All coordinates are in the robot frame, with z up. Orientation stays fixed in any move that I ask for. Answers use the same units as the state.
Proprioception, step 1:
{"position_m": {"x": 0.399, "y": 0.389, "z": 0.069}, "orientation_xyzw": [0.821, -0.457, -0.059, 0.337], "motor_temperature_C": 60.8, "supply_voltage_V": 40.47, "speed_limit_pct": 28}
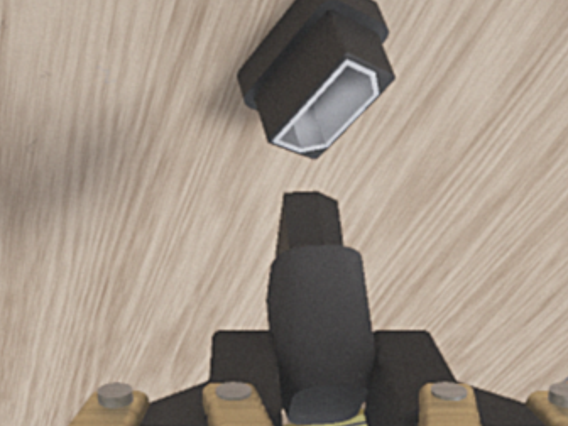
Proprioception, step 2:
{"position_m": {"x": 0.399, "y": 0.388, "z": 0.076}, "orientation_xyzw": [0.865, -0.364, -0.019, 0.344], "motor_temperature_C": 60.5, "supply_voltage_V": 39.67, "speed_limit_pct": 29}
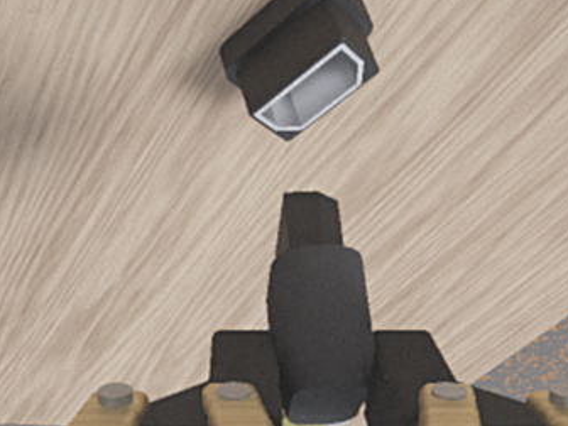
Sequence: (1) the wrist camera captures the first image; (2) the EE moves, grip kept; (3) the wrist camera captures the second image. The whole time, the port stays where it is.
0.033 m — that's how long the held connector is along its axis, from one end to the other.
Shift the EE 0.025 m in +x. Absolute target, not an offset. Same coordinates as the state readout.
{"x": 0.424, "y": 0.388, "z": 0.076}

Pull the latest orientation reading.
[0.865, -0.364, -0.019, 0.344]

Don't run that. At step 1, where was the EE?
{"x": 0.399, "y": 0.389, "z": 0.069}
